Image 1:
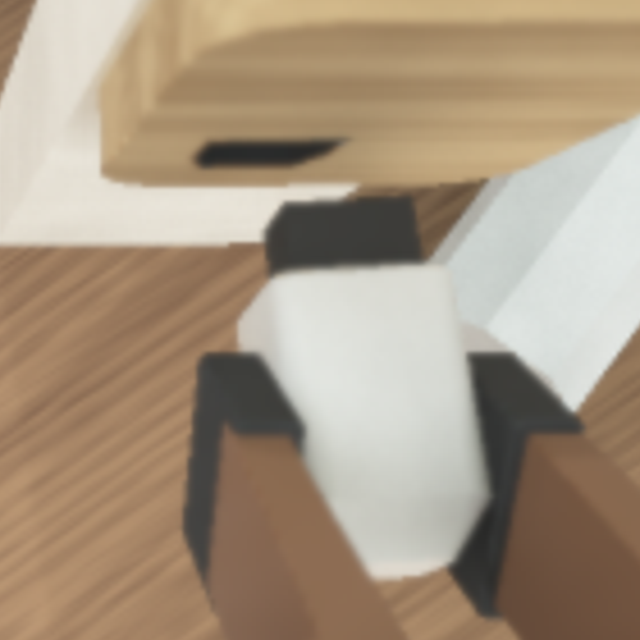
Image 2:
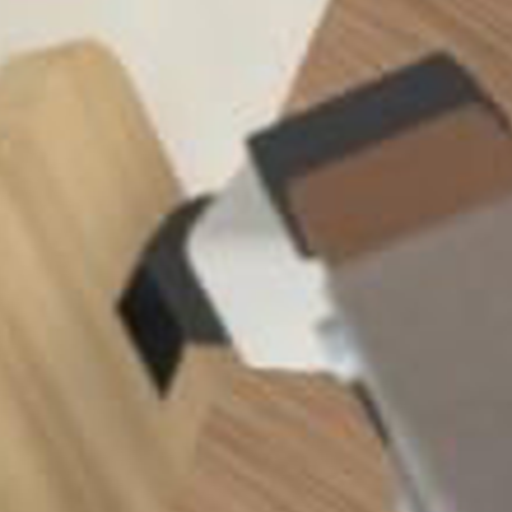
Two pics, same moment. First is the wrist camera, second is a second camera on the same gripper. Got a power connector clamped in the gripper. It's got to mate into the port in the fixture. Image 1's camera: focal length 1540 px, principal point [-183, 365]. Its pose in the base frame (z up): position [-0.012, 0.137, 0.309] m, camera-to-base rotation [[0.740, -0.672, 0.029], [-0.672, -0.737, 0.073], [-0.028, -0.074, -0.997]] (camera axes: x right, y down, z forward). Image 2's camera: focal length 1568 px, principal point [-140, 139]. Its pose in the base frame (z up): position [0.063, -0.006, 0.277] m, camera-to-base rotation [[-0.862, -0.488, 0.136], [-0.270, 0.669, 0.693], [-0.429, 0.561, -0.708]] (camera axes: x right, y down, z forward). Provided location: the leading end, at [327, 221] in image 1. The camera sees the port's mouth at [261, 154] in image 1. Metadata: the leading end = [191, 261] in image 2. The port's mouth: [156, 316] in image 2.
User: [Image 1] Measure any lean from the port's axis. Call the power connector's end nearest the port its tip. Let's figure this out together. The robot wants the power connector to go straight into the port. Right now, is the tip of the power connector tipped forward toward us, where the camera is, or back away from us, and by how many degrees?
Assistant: Back away from us, 11 degrees.
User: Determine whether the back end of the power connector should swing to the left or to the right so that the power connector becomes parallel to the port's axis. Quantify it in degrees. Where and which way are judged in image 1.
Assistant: left, 6°
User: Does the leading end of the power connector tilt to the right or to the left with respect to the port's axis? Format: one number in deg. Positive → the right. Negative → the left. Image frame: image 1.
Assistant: -6
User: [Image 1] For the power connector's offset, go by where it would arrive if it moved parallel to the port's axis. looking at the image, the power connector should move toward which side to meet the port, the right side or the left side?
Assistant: the left side
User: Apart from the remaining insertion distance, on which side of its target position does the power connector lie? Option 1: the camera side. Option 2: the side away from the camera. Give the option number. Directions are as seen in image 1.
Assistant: 2
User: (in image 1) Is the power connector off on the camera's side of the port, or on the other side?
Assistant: the other side
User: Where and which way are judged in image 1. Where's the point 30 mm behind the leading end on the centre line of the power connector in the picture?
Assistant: [366, 481]
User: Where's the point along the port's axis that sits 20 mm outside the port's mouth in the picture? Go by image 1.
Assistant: [265, 329]
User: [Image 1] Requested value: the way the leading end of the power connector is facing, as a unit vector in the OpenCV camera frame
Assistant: [-0.05, -0.96, 0.28]
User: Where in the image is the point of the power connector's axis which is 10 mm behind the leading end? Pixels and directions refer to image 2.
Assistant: [261, 259]
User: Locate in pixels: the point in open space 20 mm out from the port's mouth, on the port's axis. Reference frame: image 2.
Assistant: [309, 299]
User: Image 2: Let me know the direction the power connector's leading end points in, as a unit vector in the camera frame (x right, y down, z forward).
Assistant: [-0.65, 0.09, 0.76]
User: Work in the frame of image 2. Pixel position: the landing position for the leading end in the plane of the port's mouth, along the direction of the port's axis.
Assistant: [134, 269]
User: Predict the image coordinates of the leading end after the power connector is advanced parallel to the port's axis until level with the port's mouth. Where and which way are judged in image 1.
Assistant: [325, 153]
